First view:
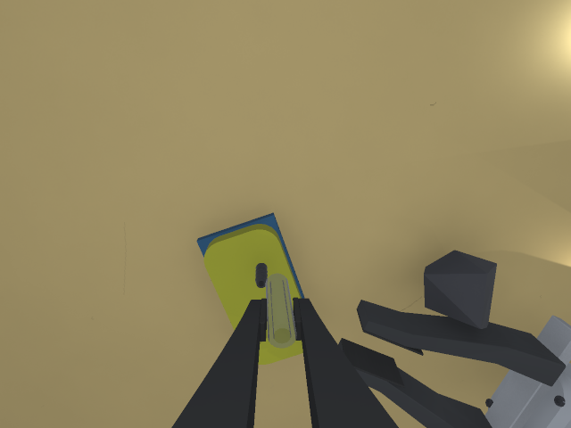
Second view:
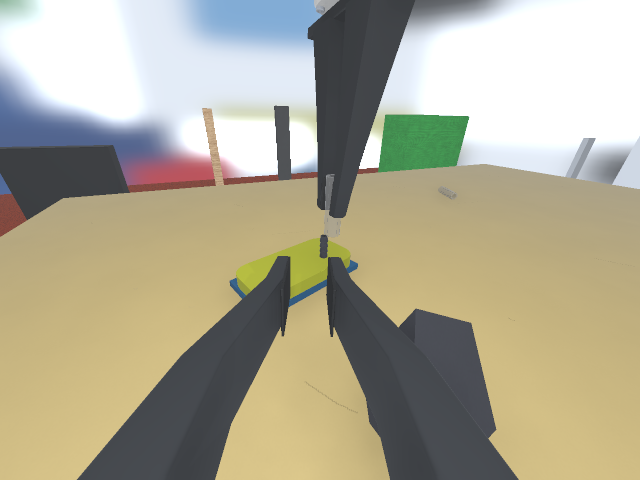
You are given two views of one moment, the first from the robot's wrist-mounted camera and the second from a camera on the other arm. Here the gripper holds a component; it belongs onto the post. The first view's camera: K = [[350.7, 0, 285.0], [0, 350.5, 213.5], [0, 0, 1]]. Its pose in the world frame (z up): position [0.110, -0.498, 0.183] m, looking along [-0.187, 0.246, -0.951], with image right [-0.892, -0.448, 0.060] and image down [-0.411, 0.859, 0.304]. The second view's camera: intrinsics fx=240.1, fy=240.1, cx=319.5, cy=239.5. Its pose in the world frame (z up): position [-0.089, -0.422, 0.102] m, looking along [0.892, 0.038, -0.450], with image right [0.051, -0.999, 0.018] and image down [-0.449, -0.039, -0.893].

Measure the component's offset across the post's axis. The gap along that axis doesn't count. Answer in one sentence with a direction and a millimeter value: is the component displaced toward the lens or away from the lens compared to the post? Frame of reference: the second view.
It is displaced 5.8 mm toward the lens.

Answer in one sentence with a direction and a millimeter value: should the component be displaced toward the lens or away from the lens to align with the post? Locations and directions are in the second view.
It should be displaced 5.8 mm away from the lens.

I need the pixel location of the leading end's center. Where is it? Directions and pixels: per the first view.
(276, 283)

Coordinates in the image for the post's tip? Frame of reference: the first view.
(261, 283)

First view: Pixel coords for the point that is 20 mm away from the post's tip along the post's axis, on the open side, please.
(261, 305)

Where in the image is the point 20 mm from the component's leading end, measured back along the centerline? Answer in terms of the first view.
(279, 305)

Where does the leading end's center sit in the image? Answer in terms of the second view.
(331, 234)

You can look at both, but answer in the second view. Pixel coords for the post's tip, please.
(324, 235)

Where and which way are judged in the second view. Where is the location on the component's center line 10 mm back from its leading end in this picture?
(332, 221)

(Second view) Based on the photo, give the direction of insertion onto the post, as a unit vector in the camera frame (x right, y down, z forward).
[-0.02, 0.89, 0.45]

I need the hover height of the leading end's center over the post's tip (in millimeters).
4.5 mm

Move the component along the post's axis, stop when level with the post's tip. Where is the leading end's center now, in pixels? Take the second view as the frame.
(331, 239)

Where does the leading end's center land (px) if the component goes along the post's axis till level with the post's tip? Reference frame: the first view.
(276, 278)
